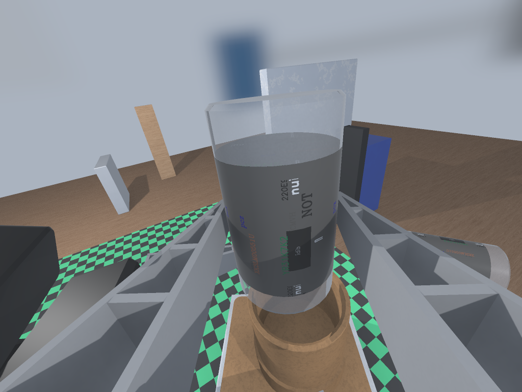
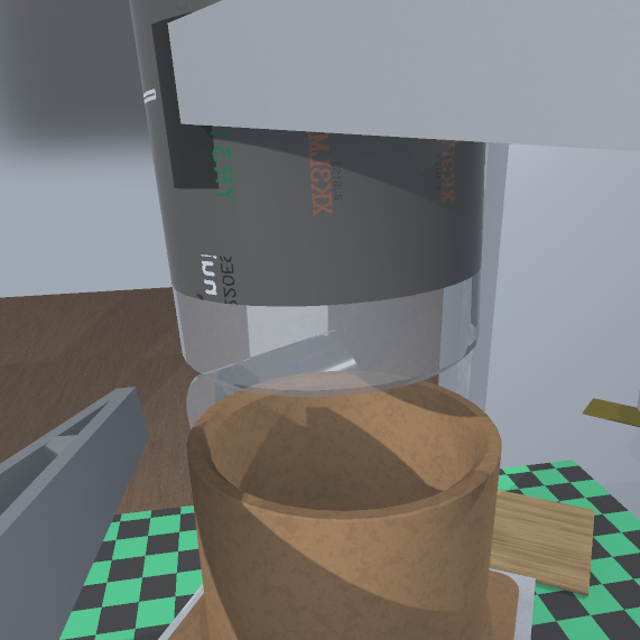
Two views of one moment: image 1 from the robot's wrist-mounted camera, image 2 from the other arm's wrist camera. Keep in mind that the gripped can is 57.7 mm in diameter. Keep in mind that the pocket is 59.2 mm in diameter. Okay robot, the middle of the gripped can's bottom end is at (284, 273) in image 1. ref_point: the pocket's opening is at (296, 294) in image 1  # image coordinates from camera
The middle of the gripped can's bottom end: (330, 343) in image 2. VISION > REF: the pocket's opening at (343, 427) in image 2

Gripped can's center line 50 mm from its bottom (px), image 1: (280, 205)
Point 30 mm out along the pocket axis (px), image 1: (295, 264)
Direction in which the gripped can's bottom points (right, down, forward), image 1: [0.10, 0.89, 0.45]
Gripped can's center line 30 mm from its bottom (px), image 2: (321, 188)
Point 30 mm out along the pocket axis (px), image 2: (341, 298)
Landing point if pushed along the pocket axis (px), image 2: (331, 442)
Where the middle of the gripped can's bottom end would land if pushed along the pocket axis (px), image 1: (286, 295)

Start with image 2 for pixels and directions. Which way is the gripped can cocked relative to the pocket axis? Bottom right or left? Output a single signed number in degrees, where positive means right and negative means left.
2

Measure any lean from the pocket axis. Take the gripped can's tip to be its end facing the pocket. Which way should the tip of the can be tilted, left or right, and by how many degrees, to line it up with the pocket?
Left, 2 degrees

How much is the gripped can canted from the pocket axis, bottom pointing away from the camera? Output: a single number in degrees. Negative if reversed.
-1

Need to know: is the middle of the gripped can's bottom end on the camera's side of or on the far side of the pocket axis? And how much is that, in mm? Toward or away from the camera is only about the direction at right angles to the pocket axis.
Camera's side, 6.7 mm

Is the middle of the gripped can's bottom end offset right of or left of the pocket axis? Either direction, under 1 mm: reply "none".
Left
